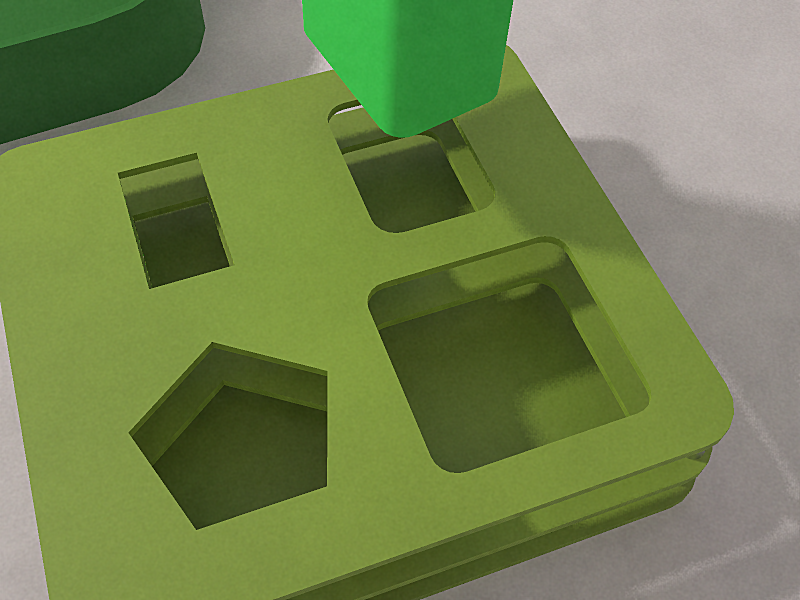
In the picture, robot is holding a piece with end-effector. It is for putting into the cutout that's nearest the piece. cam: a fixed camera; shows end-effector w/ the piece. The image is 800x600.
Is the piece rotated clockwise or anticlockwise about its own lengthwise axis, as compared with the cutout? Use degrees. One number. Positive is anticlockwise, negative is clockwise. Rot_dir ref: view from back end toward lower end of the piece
12
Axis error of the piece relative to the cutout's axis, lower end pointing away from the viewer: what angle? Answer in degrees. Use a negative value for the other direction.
2
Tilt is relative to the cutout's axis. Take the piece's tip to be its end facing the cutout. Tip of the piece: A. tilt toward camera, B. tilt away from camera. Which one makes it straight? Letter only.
A
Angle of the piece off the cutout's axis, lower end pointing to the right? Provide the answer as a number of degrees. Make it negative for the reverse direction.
-2
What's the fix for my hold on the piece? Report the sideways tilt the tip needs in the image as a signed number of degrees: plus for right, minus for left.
2°
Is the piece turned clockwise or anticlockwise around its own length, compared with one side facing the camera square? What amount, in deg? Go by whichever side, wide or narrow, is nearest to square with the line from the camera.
Anticlockwise, 34°
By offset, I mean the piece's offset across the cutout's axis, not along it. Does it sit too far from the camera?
Yes.
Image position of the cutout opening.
(409, 154)
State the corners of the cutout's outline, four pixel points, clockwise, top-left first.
(321, 108), (434, 79), (503, 203), (380, 238)
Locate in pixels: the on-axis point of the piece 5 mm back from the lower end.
(400, 36)
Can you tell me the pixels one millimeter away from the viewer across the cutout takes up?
3.5
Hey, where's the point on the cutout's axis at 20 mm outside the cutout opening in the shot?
(410, 84)
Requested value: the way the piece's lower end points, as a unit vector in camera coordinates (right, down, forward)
[-0.03, 0.53, 0.85]
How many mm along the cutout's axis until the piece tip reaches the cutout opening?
22.2 mm
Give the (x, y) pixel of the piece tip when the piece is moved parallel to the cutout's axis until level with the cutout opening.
(398, 135)
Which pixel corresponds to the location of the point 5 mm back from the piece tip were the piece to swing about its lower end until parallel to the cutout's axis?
(399, 36)
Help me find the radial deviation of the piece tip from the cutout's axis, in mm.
5.9 mm
